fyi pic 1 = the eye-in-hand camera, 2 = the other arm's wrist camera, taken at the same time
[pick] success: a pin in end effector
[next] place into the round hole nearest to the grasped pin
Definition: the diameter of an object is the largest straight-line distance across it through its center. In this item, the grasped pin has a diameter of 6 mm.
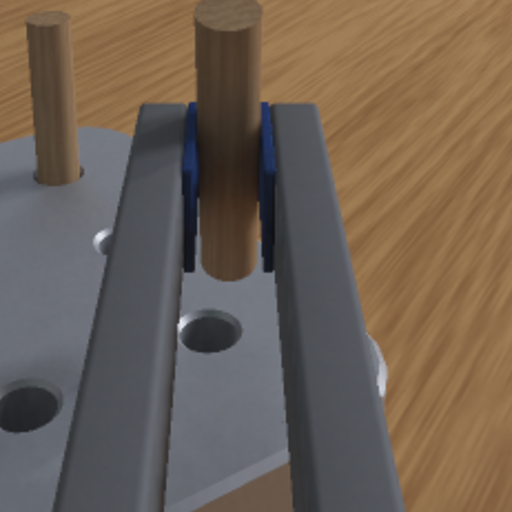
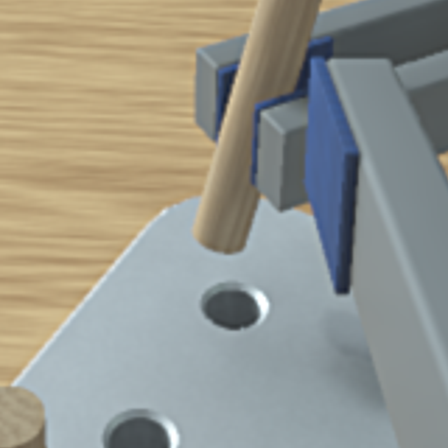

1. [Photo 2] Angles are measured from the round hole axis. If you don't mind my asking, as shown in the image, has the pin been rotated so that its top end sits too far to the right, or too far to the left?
Its top end sits 12.3° too far to the right.
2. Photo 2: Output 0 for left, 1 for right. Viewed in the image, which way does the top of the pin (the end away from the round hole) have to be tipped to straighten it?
0
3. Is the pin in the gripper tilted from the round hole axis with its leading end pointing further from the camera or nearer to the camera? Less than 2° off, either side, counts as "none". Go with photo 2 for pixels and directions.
nearer
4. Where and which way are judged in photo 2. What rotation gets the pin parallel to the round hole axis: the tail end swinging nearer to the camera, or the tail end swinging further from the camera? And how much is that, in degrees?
8.0° nearer
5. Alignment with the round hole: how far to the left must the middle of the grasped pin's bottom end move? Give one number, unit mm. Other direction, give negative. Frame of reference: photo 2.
-1.9
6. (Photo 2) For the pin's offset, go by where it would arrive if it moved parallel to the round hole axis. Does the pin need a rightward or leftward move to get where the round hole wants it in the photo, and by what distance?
Rightward, 1.9 mm
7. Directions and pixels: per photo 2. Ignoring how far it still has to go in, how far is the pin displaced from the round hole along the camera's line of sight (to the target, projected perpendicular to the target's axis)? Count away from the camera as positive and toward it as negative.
+1.4 mm
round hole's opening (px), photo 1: (208, 330)
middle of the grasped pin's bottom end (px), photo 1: (228, 259)
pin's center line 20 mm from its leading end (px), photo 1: (228, 114)
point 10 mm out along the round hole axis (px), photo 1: (207, 251)
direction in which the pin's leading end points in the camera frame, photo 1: [0.00, 0.83, 0.56]
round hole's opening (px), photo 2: (233, 305)
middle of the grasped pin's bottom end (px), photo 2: (219, 237)
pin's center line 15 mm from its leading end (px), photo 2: (254, 119)
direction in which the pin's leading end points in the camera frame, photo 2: [-0.22, 0.90, 0.37]
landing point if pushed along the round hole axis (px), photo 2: (216, 295)
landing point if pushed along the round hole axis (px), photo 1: (228, 325)
